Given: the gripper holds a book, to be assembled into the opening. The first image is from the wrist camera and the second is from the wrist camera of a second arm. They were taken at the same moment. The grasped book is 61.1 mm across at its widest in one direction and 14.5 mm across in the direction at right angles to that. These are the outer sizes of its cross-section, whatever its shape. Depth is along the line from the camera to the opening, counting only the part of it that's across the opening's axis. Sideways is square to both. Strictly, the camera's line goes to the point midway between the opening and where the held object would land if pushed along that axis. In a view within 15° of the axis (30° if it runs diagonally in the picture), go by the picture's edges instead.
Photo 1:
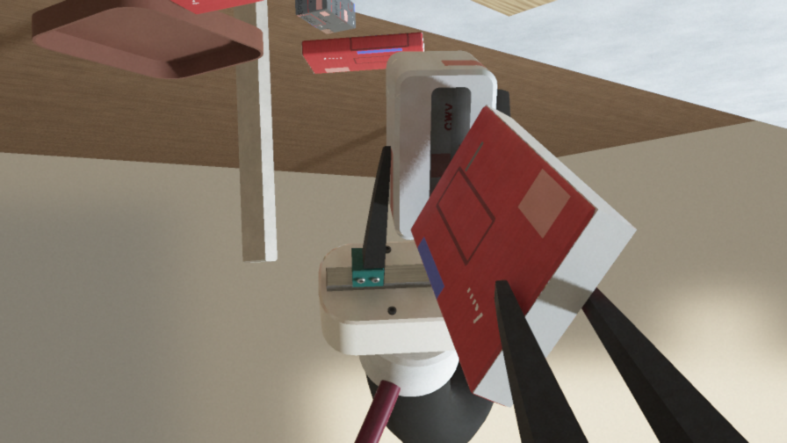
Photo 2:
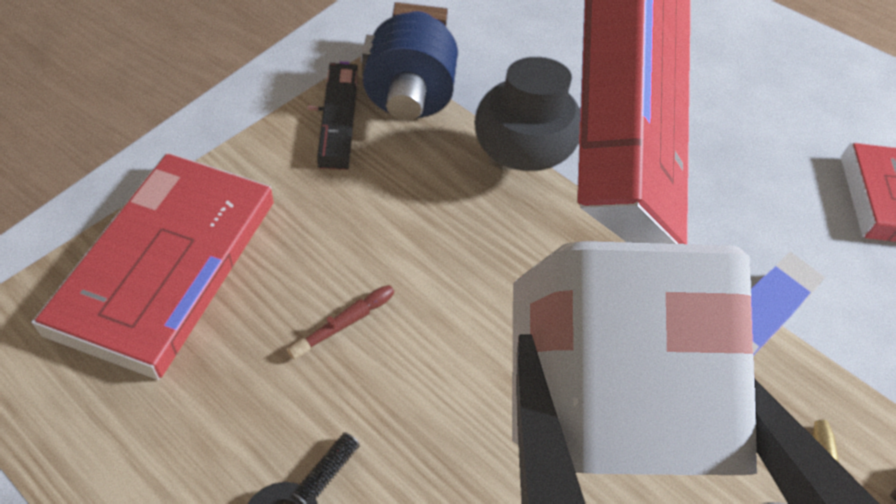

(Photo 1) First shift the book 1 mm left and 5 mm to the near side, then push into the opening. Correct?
No. Tilt the book's tail end 2° left, pivoting on its leading end. Roll it 29° counterclockwise, as seen from its tail end. Then make that move, and slide it straight in.
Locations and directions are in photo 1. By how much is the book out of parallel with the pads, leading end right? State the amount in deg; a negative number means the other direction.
-3
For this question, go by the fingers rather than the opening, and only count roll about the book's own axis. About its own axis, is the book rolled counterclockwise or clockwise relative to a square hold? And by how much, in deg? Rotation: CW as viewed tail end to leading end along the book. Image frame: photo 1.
Clockwise, 29°
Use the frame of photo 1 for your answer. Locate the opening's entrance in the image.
(449, 162)
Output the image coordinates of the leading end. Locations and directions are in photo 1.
(459, 176)
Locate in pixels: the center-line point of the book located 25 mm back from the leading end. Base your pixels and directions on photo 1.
(474, 198)
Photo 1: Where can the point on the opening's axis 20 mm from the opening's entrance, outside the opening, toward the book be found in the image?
(457, 178)
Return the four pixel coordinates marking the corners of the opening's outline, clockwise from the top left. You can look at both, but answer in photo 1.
(431, 87), (471, 86), (465, 230), (428, 231)
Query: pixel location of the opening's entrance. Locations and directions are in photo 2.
(621, 264)
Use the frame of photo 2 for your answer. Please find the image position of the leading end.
(638, 232)
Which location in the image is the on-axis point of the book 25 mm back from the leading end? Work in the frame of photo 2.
(640, 134)
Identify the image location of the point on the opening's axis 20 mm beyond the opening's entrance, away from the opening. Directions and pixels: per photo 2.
(620, 186)
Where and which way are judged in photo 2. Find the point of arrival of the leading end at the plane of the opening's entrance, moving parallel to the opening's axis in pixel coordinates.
(638, 263)
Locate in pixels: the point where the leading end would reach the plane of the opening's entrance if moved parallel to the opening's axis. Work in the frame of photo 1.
(456, 170)
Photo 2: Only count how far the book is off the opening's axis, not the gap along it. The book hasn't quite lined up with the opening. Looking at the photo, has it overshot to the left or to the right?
It has overshot to the right.
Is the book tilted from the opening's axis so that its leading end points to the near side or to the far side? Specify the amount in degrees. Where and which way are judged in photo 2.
Near side, 1°
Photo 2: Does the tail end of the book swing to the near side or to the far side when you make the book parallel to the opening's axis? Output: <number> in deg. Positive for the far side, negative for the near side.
-1
